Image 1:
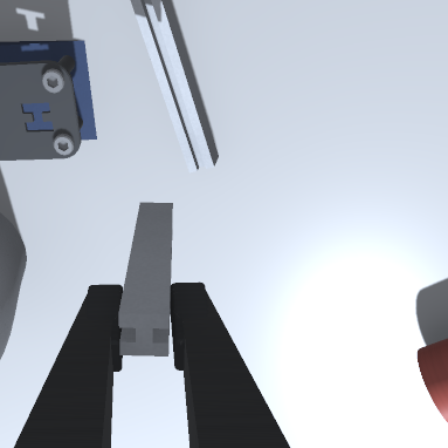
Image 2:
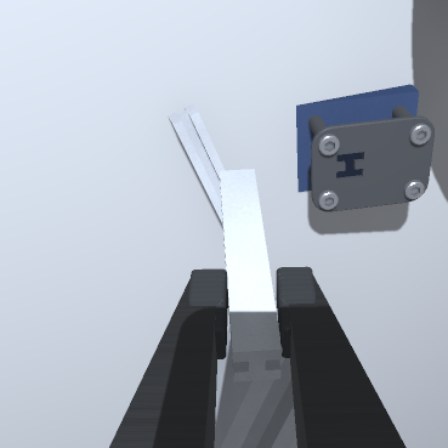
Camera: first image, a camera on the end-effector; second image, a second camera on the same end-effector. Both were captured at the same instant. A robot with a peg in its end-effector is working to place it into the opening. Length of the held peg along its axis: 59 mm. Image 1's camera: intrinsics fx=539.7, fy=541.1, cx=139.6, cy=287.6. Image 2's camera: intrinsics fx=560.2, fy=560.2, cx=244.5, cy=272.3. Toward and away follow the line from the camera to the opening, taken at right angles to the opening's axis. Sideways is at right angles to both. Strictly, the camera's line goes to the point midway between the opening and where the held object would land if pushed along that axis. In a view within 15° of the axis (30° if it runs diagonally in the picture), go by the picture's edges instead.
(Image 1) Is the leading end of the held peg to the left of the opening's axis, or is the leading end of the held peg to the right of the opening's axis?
right

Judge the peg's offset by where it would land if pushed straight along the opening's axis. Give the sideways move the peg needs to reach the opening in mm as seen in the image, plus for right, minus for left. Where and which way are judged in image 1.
-43.9 mm

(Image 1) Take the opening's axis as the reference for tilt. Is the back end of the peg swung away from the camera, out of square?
No

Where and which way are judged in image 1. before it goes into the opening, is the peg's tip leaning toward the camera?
no

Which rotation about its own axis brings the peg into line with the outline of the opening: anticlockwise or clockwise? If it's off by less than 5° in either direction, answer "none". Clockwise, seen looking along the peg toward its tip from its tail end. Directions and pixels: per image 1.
none
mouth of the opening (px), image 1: (37, 117)
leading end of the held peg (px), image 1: (156, 218)
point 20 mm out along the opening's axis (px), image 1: (20, 140)
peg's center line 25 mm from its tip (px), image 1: (152, 256)
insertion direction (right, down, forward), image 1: [0.10, -0.59, 0.80]
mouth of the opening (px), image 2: (350, 166)
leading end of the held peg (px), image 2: (237, 184)
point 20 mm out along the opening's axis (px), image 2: (367, 193)
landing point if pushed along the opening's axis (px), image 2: (225, 132)
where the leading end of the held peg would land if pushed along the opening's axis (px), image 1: (165, 162)

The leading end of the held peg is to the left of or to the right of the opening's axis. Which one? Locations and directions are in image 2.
left

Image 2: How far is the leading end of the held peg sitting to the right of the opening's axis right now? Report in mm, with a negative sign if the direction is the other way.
-32.2
